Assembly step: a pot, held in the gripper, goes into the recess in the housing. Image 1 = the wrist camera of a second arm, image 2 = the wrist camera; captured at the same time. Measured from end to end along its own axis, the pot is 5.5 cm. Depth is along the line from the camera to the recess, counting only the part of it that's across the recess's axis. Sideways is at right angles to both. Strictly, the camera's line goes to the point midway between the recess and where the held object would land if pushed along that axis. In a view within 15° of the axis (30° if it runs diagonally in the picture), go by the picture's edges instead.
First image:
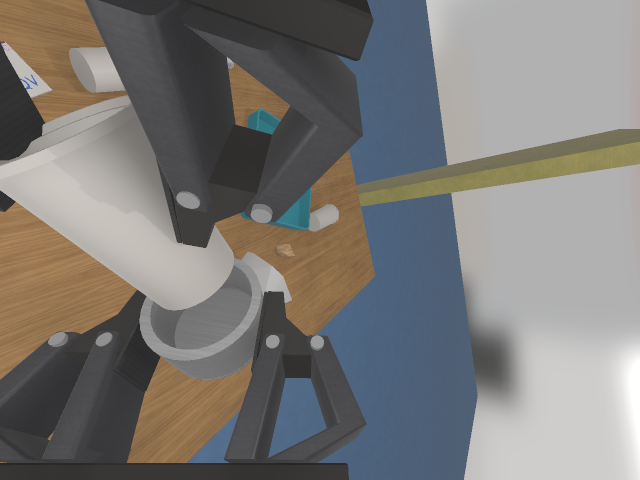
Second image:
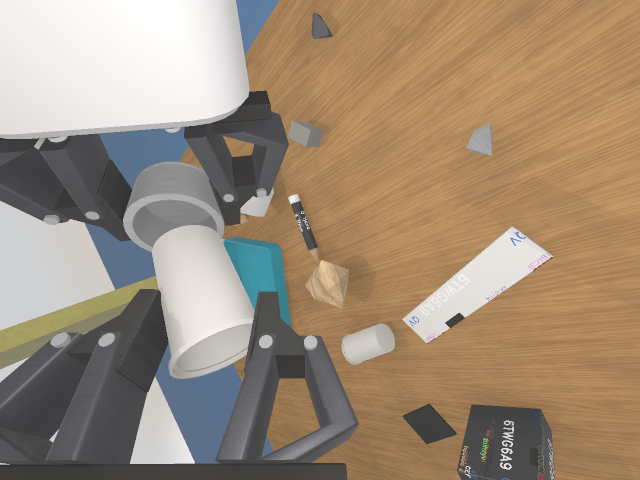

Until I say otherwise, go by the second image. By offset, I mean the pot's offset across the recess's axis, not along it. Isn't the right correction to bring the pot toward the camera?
Yes

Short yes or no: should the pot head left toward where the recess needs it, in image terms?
Yes

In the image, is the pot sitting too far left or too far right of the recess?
Right

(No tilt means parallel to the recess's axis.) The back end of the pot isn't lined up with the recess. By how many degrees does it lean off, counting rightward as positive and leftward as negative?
+16°
